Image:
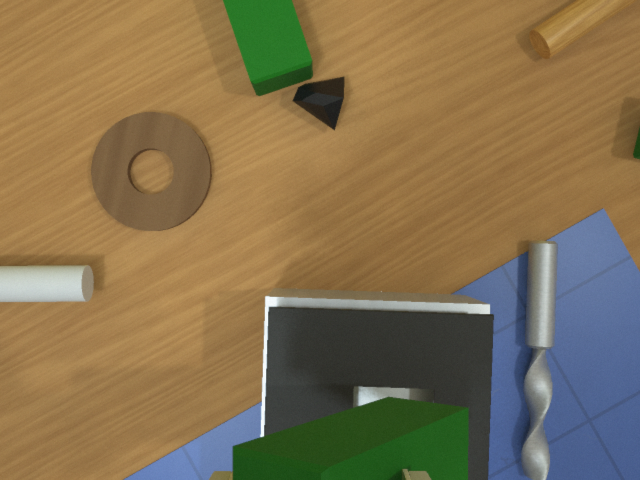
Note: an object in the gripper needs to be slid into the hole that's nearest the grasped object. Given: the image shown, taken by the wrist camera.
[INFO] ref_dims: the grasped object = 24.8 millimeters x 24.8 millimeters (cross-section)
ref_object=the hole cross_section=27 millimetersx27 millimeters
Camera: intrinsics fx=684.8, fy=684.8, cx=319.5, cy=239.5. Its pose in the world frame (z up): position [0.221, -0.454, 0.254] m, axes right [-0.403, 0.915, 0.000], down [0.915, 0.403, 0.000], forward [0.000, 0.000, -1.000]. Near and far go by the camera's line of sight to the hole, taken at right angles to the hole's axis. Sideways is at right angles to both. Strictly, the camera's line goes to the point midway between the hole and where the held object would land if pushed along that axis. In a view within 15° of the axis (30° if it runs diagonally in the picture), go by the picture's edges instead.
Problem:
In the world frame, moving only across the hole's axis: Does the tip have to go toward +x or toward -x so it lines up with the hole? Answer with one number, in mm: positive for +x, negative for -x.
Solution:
7
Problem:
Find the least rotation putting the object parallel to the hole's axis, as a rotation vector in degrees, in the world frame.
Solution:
[-33, -12, 0]
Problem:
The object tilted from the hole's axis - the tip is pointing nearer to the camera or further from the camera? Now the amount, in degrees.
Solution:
Further, 18°
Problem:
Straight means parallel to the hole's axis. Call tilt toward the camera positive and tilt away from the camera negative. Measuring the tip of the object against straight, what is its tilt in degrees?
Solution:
-18°
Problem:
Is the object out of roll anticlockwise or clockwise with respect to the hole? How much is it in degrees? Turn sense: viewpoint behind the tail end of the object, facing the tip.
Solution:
Anticlockwise, 2°
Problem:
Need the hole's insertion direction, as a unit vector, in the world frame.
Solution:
[0.00, 0.00, -1.00]
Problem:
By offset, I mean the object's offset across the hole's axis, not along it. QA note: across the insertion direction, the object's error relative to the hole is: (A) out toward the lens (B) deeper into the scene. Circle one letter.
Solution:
A
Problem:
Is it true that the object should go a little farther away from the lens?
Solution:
Yes
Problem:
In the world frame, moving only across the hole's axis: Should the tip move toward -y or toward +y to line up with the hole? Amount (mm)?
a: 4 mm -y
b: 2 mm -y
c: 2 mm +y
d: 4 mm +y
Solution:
a
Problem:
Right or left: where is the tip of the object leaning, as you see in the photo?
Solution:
right
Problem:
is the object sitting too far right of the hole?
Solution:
yes
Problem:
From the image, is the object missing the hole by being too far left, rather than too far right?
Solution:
No
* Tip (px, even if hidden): (428, 445)
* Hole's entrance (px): (393, 428)
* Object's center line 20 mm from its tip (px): (394, 461)
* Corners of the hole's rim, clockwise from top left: (353, 386), (435, 389), (432, 470), (350, 467)
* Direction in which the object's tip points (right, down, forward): [0.57, 0.03, 0.82]
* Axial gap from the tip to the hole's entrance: 33 mm
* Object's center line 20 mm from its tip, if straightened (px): (441, 468)
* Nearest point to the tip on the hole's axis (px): (405, 460)
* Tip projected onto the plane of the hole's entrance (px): (412, 415)
